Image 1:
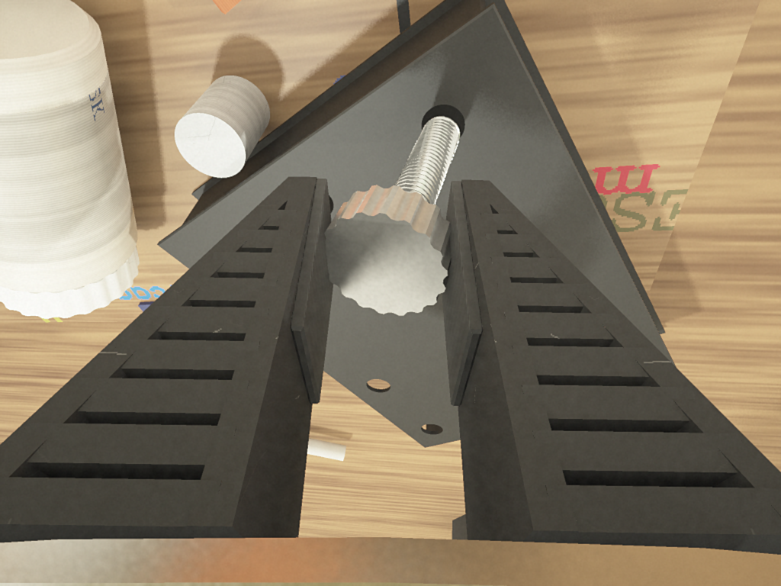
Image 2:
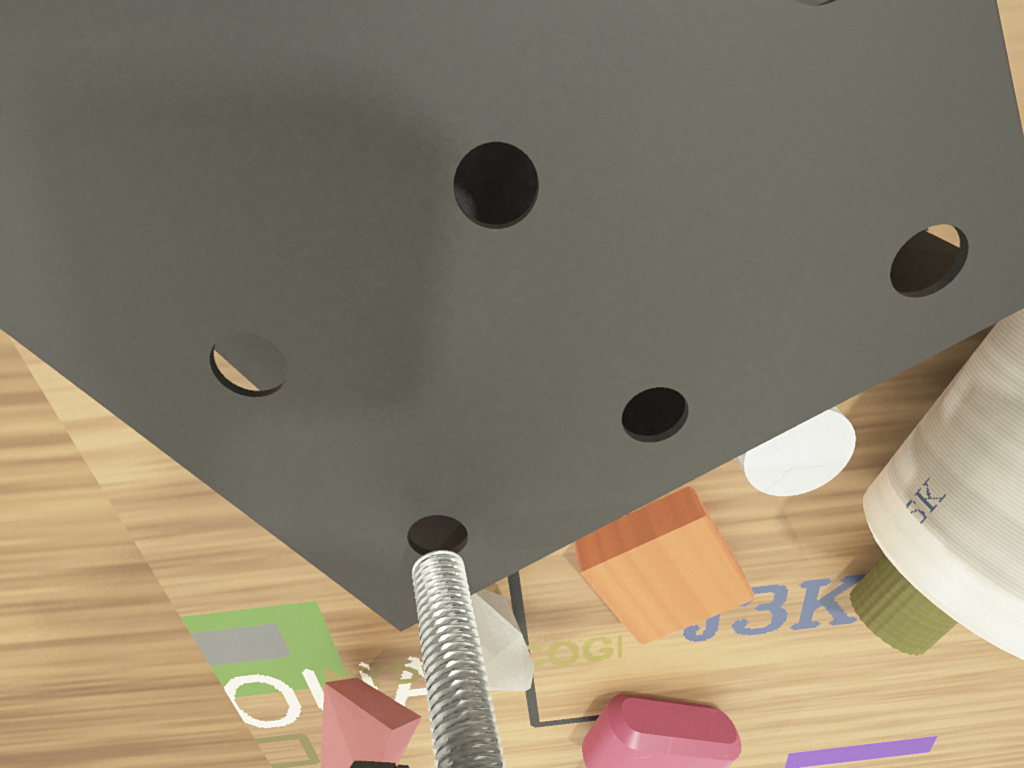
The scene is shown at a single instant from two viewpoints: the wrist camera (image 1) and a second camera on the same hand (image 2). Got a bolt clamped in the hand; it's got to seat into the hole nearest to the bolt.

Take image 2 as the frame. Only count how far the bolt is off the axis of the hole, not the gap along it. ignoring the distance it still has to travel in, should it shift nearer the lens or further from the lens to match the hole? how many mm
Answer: nearer the lens, 0.8 mm
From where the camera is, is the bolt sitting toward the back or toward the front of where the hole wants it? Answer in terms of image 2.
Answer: back
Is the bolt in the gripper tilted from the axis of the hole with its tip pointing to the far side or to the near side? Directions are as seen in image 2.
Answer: Near side
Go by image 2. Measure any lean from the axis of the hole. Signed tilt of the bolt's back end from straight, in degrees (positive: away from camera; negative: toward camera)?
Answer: +1.6°
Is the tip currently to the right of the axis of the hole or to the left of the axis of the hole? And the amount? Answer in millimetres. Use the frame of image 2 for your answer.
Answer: Right, 0.2 mm
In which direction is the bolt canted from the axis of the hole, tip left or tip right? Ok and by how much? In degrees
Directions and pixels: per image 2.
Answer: Left, 9.8 deg
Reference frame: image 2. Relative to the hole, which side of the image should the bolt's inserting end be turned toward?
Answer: Right
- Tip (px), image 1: (441, 133)
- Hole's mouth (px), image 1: (443, 125)
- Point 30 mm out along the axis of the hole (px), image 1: (438, 207)
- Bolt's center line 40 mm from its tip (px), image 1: (390, 250)
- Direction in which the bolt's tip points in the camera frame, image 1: [0.27, -0.67, 0.69]
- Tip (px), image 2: (437, 566)
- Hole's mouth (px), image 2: (437, 537)
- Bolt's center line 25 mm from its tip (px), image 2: (465, 735)
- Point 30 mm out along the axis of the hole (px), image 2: (427, 729)
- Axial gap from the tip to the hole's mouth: 5.2 mm
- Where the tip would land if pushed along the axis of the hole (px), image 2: (439, 540)
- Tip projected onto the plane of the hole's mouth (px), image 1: (442, 122)
